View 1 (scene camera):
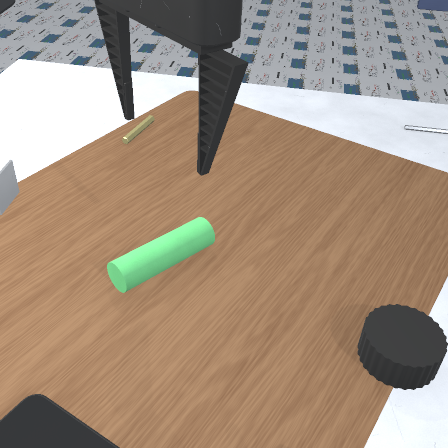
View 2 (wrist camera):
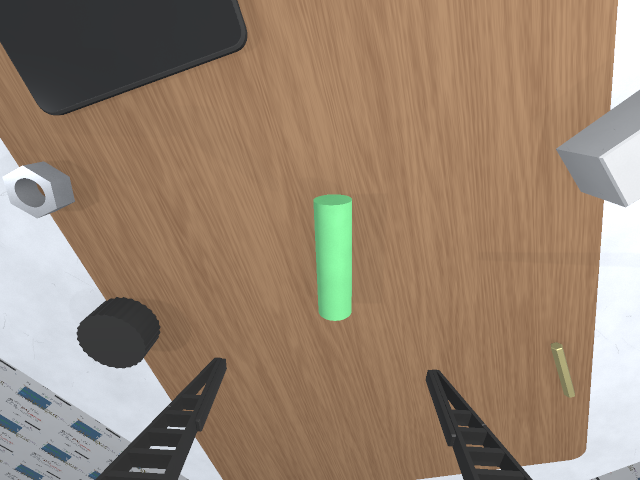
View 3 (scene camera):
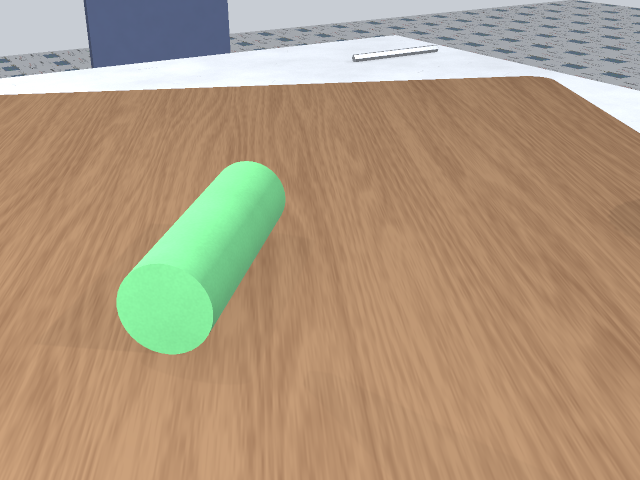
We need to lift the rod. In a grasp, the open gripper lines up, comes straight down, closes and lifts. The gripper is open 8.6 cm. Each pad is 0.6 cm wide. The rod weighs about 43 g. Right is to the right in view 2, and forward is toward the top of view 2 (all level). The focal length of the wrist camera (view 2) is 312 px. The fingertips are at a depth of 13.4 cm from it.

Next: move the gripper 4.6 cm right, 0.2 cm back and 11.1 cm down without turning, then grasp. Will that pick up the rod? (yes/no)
no
